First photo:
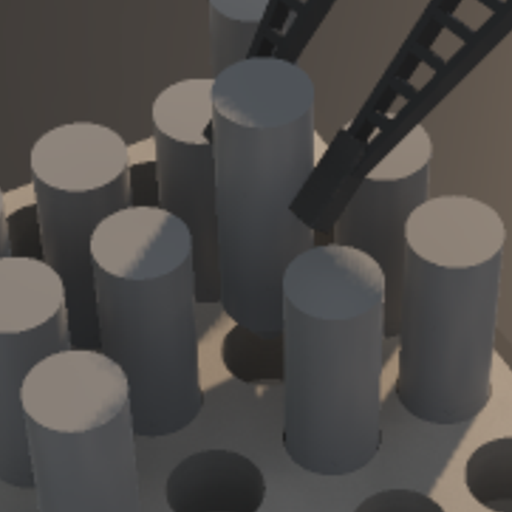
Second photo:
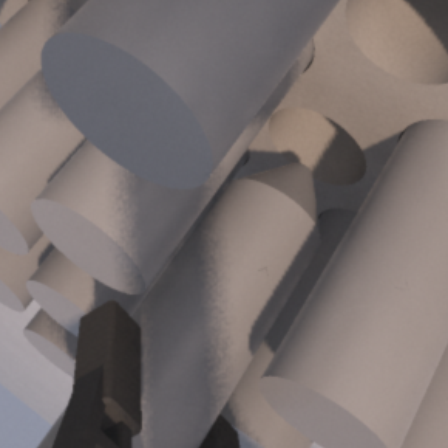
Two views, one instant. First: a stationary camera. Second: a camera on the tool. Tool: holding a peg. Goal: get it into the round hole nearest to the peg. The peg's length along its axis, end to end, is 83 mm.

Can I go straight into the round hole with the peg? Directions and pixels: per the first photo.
Yes. It's lined up and straight, so push it straight in.
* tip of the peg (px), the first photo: (268, 333)
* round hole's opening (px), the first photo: (268, 350)
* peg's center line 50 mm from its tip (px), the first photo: (265, 194)
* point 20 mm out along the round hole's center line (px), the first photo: (267, 297)
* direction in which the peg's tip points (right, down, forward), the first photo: [-0.02, 0.64, 0.77]
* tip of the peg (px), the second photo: (302, 170)
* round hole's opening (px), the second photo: (316, 147)
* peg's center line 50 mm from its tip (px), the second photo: (175, 361)
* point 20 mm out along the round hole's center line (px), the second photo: (272, 213)
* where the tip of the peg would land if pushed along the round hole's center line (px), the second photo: (316, 148)
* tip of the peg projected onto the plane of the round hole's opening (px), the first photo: (269, 350)
